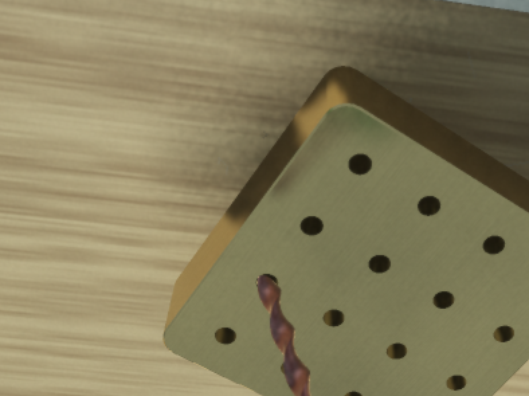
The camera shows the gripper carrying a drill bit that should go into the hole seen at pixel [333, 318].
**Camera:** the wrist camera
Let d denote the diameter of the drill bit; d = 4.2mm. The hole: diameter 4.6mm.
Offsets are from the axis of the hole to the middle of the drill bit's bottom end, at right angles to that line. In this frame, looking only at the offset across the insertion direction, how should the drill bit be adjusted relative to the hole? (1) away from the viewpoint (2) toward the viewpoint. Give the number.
1
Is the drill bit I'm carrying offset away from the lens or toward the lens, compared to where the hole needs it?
It's offset toward the lens.
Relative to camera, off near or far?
Near
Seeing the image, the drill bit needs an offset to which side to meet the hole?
The right
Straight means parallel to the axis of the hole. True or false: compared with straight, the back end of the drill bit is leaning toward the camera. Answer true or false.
false
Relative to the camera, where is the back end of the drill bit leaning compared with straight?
Away from the camera
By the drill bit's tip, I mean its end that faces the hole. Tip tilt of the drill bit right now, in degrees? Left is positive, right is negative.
+15°
